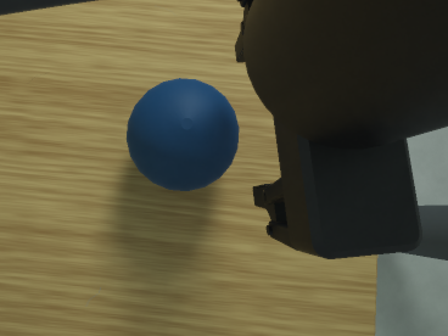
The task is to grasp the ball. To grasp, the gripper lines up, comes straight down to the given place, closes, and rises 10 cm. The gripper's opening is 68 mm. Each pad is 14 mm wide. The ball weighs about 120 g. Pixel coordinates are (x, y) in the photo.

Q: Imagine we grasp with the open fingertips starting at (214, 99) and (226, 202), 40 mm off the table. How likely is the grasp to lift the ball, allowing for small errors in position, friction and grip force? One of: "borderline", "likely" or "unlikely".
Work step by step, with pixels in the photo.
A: Way in: a finger hits the ball at (208, 90).
Answer: unlikely
